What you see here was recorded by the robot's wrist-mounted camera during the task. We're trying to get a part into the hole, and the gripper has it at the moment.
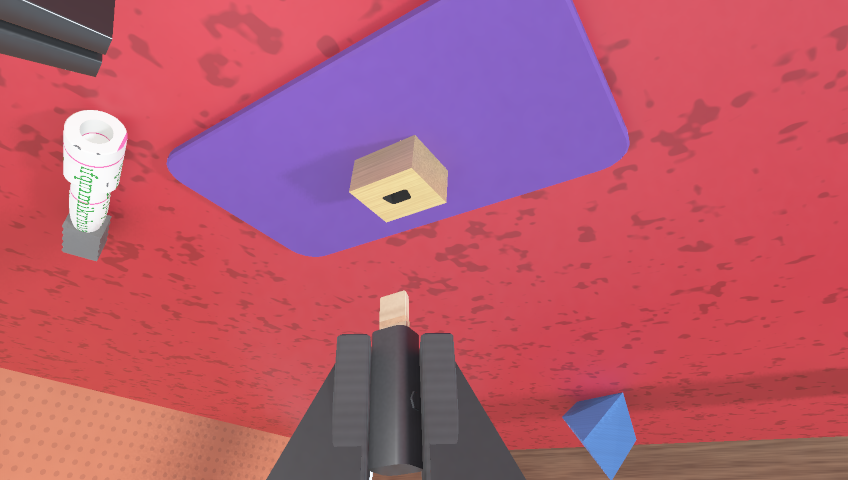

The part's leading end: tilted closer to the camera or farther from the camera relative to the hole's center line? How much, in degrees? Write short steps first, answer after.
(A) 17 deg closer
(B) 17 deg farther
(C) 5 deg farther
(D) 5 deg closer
If it were straight, the part would be seen about 65° from end-on
It's seen about 60° from end-on
Its tail end leans 65 - 60 = 5° closer to the camera, so its leading end points farther from the camera
Final answer: C

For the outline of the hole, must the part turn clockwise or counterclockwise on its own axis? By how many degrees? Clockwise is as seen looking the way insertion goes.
counterclockwise, 5 deg

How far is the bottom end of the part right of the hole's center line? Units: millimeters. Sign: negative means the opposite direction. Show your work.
Leading end at [395, 296], hole at [397, 197]
Gap along the axis ≈ 29.6 mm
Pushed straight in, it lands at [405, 203]
Its miss has a component of 8.1 px right
Scale that way ≈ 3.51 px/mm
Offset = 8.1 / 3.51 = 2.3 mm
Final answer: 2.3

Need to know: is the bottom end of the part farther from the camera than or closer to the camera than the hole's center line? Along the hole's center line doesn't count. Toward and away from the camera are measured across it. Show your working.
Leading end at [395, 296], hole at [397, 197]
Gap along the axis ≈ 29.6 mm
Pushed straight in, it lands at [405, 203]
Its miss has a component of 4.9 px farther from the camera
Scale that way ≈ 2.06 px/mm
Offset = 4.9 / 2.06 = 2.4 mm
Final answer: farther

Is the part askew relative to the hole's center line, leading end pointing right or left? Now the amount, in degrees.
left, 5 deg

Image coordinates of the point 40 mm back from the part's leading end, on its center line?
[395, 464]

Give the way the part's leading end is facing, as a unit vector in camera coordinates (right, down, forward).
[-0.04, -0.81, 0.59]

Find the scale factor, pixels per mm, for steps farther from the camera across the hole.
2.1
